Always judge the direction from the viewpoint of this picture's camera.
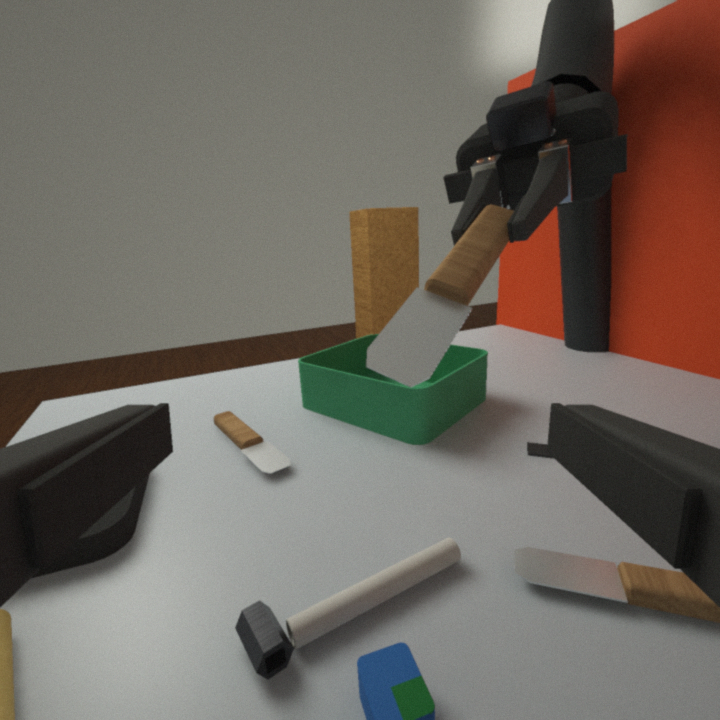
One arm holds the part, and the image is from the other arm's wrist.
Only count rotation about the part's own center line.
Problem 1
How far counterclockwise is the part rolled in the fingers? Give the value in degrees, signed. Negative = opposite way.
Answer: -25
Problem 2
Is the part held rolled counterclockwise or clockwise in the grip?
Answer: clockwise
